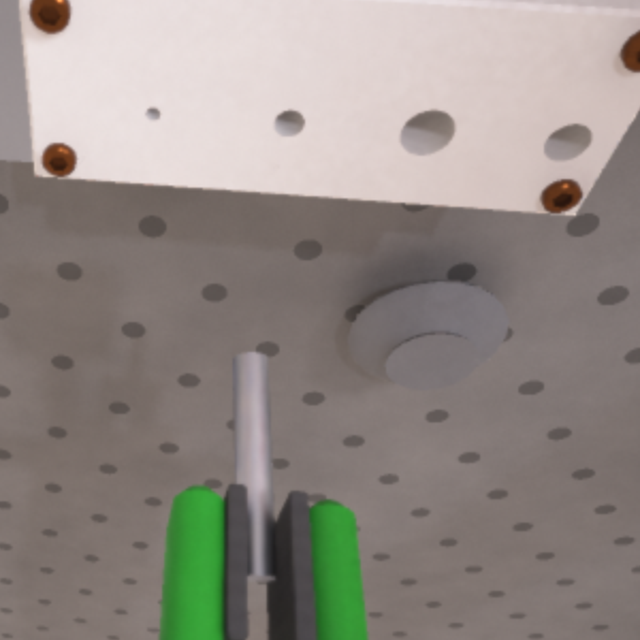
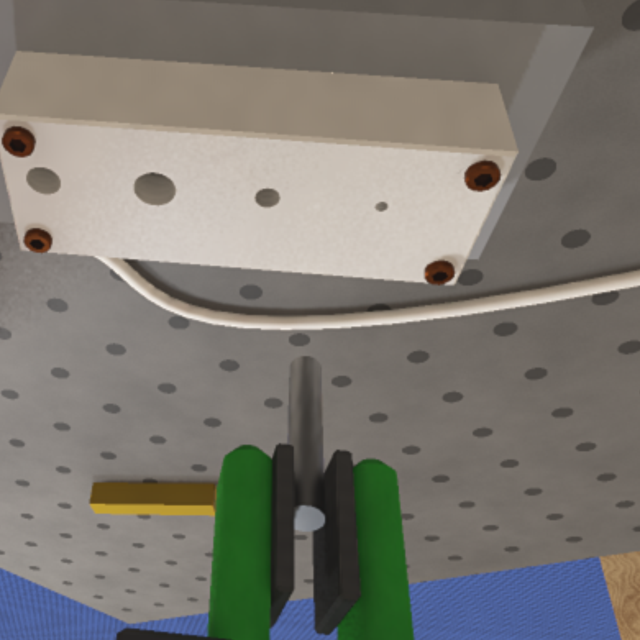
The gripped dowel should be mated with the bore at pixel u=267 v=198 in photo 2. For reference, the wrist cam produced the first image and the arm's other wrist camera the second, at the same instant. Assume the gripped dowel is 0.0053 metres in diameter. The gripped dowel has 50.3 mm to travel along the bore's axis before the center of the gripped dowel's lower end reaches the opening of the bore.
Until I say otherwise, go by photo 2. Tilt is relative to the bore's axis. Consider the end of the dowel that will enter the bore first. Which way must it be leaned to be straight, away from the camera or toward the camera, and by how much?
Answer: Toward the camera, 16°
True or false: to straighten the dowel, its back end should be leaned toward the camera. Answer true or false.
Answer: false
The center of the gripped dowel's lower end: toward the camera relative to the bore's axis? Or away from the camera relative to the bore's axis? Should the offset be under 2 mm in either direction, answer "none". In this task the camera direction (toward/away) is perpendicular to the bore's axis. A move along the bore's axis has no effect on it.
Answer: toward
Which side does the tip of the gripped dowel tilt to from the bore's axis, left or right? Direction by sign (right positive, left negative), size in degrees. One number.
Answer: +1
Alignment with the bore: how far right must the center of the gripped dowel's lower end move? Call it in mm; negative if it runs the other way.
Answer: -7
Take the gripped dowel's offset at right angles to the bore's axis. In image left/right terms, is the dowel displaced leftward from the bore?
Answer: No
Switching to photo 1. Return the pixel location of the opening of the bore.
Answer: (289, 123)
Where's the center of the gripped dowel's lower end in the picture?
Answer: (250, 359)
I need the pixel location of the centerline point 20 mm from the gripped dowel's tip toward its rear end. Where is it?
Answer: (254, 491)
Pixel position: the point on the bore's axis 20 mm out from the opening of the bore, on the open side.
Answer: (294, 192)
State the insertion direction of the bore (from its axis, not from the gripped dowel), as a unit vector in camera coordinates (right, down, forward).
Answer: [0.09, -0.77, 0.63]
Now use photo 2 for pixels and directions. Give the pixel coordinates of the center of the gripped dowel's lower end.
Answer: (305, 368)
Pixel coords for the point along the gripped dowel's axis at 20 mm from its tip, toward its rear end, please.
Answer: (305, 454)
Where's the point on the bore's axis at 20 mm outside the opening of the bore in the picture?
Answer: (265, 264)
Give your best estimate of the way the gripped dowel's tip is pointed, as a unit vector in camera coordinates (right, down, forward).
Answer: [0.14, -0.59, 0.79]
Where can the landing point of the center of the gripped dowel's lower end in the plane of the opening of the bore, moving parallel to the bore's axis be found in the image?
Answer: (302, 172)
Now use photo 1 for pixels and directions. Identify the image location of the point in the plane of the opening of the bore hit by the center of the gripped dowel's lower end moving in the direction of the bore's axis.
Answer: (247, 156)
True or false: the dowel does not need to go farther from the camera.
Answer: True
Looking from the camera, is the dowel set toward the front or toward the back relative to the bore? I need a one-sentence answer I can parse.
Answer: It is set toward the back.
